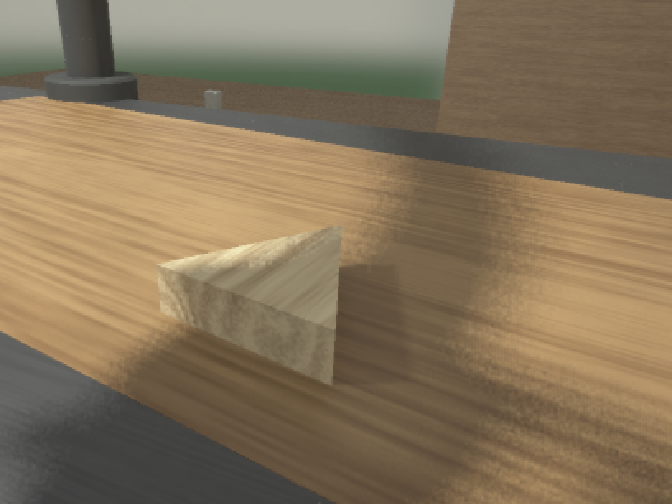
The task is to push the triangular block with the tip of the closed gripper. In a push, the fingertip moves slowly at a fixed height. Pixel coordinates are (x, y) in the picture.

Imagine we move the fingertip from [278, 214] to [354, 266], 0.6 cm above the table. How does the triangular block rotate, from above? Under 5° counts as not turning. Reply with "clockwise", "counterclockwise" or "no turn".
clockwise
